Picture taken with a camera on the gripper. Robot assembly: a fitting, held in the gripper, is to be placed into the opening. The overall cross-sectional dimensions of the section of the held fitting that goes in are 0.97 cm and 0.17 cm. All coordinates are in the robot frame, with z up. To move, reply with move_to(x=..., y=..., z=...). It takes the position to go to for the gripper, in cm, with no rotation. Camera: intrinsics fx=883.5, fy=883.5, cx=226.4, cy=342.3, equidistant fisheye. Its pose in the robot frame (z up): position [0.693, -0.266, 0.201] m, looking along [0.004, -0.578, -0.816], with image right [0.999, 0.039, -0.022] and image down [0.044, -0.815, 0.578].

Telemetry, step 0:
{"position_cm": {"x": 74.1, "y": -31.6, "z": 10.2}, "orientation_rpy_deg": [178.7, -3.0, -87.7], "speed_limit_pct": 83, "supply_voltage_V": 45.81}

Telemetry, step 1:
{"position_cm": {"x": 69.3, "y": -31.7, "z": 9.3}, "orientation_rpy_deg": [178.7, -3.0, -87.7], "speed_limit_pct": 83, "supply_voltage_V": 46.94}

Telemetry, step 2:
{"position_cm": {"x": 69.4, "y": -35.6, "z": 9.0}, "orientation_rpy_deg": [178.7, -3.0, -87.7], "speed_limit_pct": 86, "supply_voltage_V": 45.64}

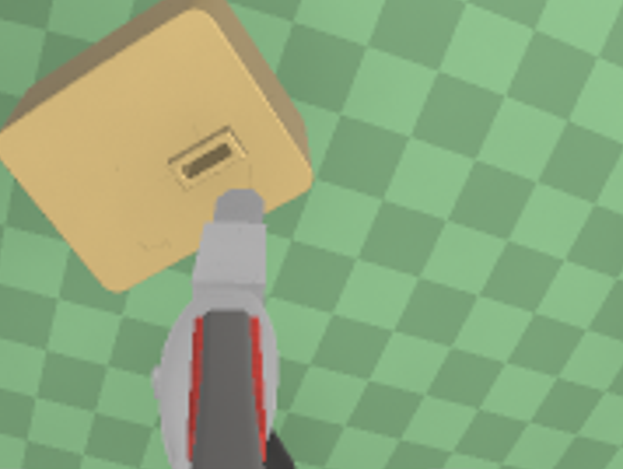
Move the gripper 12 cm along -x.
move_to(x=57.4, y=-35.6, z=9.0)
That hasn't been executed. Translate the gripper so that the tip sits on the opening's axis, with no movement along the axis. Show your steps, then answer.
Now at {"x": 69.4, "y": -35.6, "z": 9.0}
Move by {"x": -0.8, "y": 0.6, "z": 0.0}
x: 69.4 - 0.8 = 68.6
y: -35.6 + 0.6 = -35.0
z: 9.0 + 0.0 = 9.0
=> move_to(x=68.6, y=-35.0, z=9.0)
